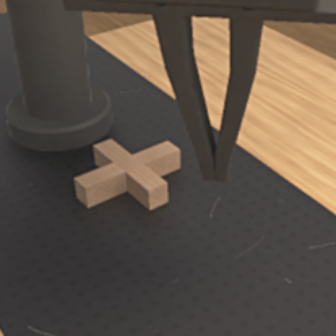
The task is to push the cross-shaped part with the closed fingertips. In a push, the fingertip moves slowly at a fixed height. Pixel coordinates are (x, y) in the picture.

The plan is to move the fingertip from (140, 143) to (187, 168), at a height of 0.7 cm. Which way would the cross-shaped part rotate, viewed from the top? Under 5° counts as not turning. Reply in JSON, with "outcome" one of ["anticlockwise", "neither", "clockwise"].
{"outcome": "clockwise"}
